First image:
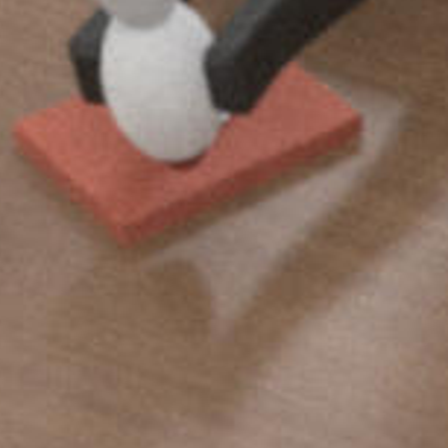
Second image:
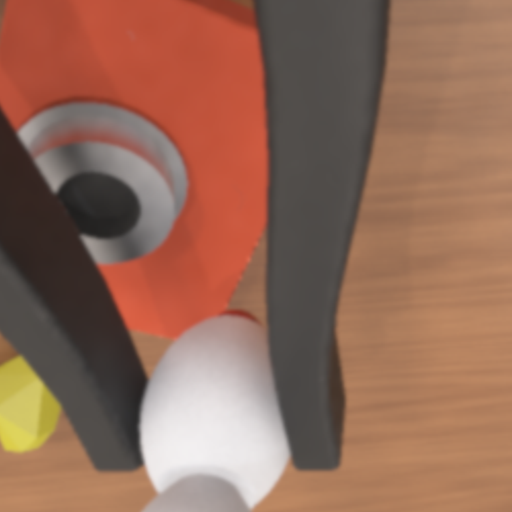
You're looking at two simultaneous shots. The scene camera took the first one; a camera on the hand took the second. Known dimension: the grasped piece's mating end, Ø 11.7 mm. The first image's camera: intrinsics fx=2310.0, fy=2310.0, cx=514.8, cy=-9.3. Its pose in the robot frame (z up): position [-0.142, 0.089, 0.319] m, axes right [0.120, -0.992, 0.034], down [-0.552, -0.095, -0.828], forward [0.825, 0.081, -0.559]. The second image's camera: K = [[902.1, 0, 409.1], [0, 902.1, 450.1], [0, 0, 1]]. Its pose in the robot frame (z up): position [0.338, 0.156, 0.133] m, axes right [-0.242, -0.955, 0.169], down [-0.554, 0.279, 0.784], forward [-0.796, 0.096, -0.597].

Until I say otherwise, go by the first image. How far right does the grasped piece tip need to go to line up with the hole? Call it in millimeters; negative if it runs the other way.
-1.4
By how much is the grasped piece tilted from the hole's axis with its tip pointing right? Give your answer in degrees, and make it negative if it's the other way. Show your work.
Tip at (186, 160)
30 mm back along its center line: (154, 40)
If it were straight, that would be at (179, 44)
The difference has a component of 25.1 px left
At about 4.98 px/mm, that's 25.1 / 4.98 = 5.0 mm
Its rear end leans asin(5.0 / 30) = 10° that way, so its tip points right
Answer: 10
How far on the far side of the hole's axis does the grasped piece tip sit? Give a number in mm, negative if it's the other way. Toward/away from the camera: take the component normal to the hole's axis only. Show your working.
The first image: tip at (186, 160), hole at (174, 76)
The second image: tip at (238, 324), hole at (98, 206)
Let g be the gap along the axis, d the offset away from the first image's camera, and s the offset to the right in the first image
s ≈ 1.4 mm
In the first image it looks -17.9 mm out along the axis: 0.81 g + 0.59 d = -17.9
In the second image it looks 16.7 mm out along the axis: 0.61 g - 0.54 d - 0.59 s = 16.7
Solving: g = 0.8 mm, d = -31.5 mm
Answer: -31.5
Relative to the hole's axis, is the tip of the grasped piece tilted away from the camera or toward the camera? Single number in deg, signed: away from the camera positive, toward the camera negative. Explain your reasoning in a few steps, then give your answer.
If it were straight, the grasped piece would be seen about 52° from end-on
It's seen about 58° from end-on
Its rear end leans 58 - 52 = 6° away from the camera, so its tip points toward the camera
Answer: -6
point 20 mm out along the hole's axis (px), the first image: (170, 1)
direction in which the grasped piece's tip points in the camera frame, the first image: [0.15, 0.85, 0.50]
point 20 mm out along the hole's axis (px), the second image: (93, 297)
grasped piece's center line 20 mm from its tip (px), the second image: (222, 412)
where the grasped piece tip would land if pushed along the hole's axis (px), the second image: (238, 320)
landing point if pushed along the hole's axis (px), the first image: (186, 164)
